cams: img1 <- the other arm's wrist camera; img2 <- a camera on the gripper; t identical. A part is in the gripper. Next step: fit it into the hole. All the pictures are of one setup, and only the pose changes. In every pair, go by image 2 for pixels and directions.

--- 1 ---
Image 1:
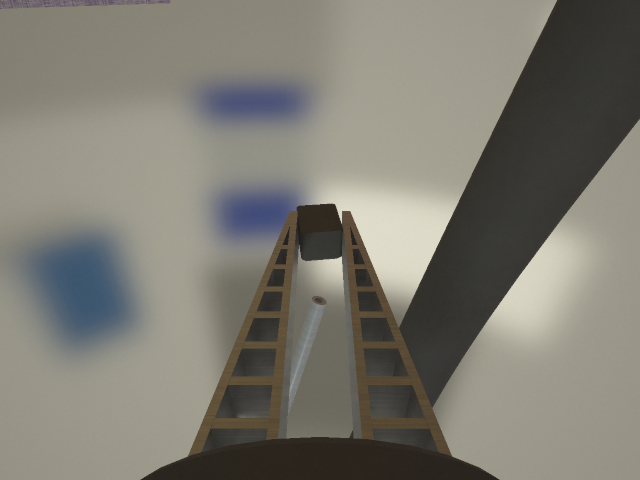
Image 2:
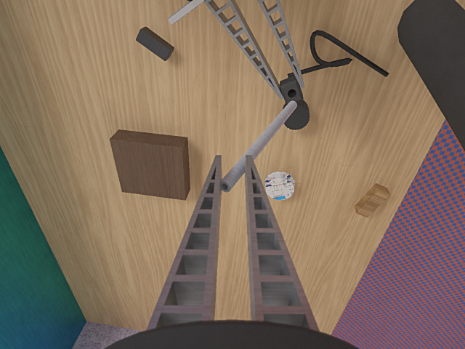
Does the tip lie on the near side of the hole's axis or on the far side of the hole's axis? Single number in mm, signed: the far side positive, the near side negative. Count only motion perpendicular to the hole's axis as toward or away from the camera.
-2

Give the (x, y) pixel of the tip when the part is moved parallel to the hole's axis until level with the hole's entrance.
(291, 92)

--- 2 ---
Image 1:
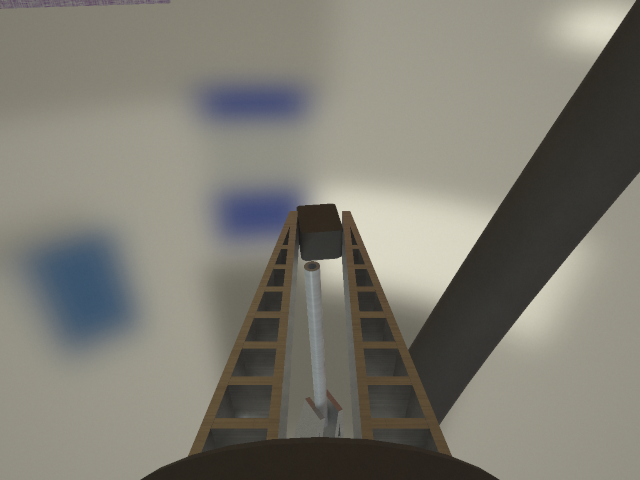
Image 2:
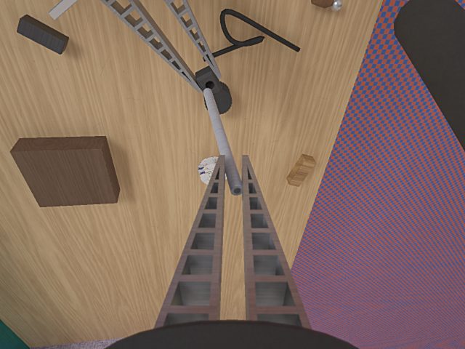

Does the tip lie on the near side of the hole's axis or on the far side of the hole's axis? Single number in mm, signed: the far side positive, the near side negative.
1

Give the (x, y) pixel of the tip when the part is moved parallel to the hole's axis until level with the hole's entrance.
(206, 87)

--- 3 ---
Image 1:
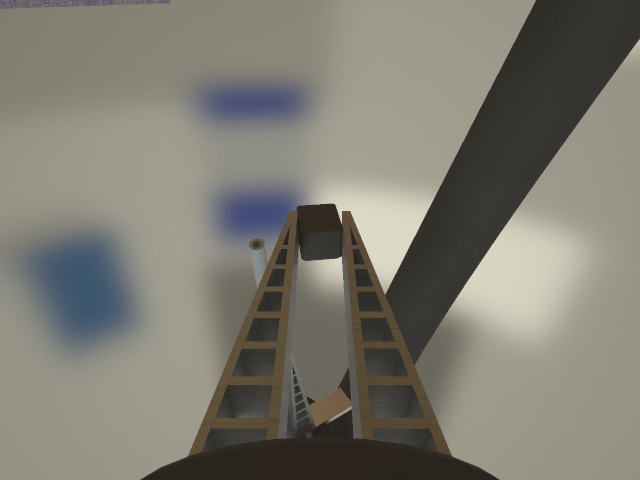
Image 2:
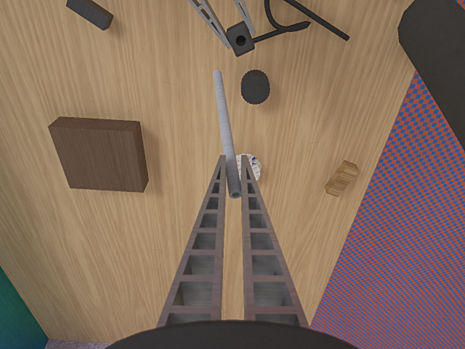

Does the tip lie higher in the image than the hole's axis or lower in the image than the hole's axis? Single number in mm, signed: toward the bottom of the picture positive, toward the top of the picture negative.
24

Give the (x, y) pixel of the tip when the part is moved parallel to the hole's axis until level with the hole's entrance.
(217, 72)

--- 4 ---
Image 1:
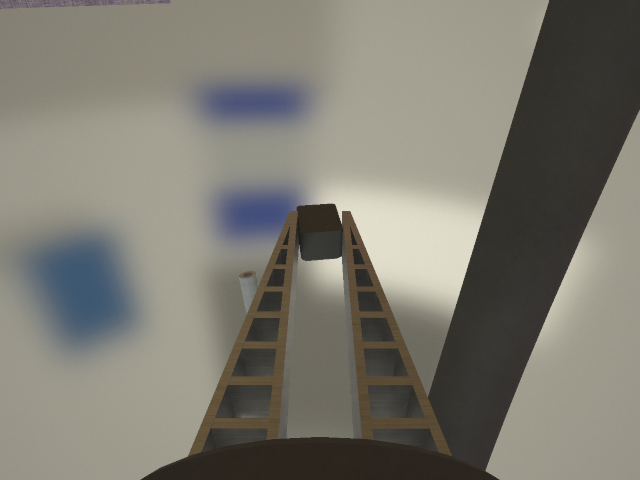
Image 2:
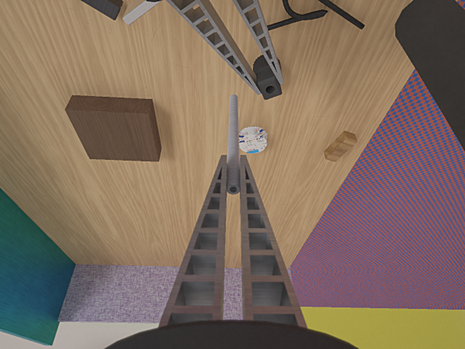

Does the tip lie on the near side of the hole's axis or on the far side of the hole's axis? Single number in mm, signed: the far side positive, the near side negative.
0

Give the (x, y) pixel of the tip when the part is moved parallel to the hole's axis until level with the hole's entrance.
(233, 95)

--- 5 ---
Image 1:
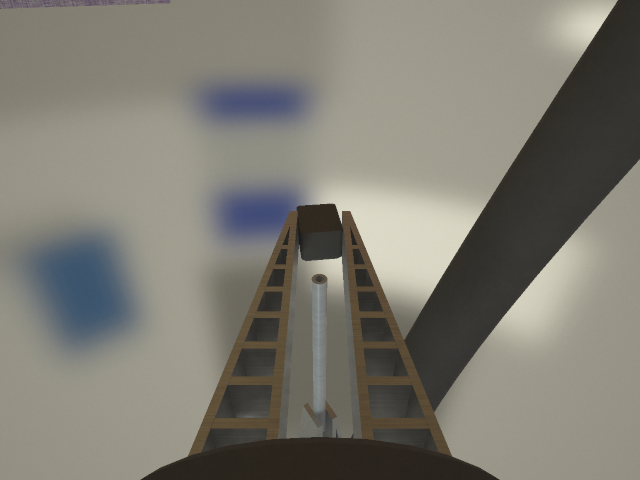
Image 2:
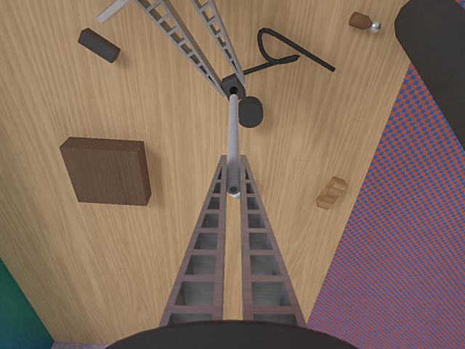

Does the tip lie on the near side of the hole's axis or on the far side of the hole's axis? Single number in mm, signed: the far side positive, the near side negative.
0

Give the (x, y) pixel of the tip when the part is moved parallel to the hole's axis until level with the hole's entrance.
(233, 91)
